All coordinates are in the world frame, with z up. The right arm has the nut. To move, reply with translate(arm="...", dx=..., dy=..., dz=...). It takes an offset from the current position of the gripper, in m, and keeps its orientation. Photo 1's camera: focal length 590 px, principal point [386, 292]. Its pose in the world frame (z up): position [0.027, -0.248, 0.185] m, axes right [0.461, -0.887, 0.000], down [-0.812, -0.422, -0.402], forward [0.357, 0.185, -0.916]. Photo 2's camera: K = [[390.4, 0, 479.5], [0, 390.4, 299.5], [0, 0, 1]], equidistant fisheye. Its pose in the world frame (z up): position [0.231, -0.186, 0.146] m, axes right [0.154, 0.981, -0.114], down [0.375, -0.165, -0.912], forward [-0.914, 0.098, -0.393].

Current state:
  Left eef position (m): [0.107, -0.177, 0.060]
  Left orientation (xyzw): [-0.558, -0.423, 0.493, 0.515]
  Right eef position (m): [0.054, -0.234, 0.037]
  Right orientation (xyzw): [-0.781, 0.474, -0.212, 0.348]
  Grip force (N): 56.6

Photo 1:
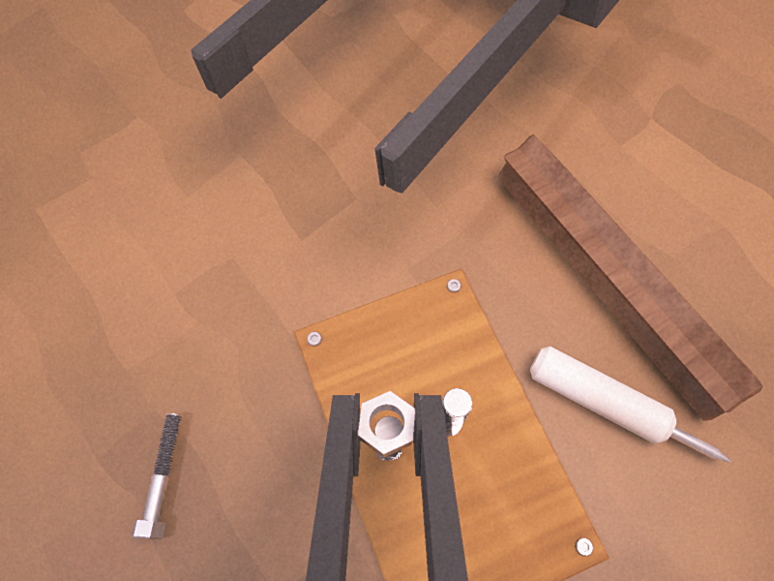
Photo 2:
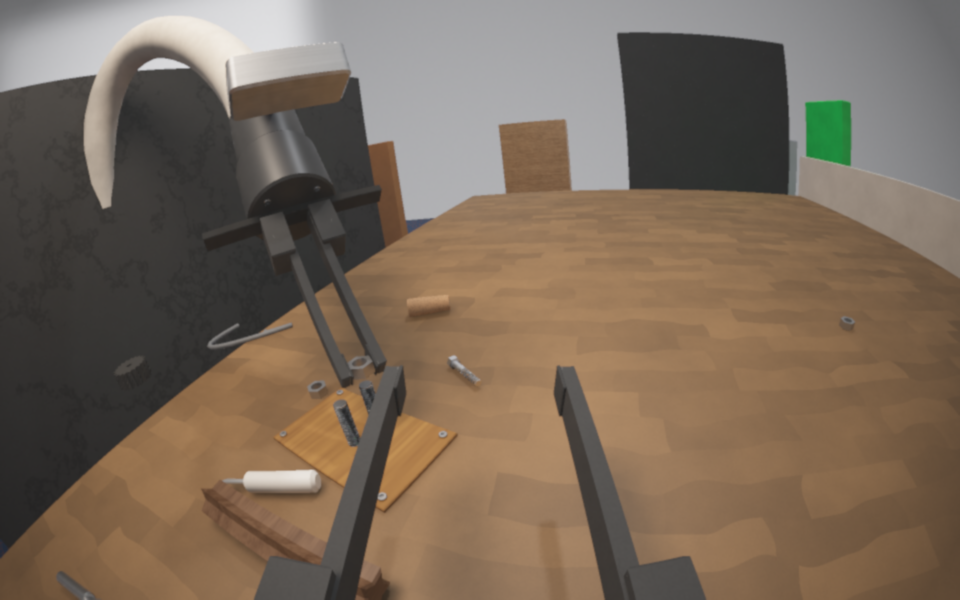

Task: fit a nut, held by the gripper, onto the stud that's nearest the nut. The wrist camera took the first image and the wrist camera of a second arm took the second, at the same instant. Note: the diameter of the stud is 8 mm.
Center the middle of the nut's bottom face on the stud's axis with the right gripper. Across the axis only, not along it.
translate(arm="right", dx=0.001, dy=0.000, dz=0.000)

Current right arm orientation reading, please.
[-0.781, 0.474, -0.212, 0.348]
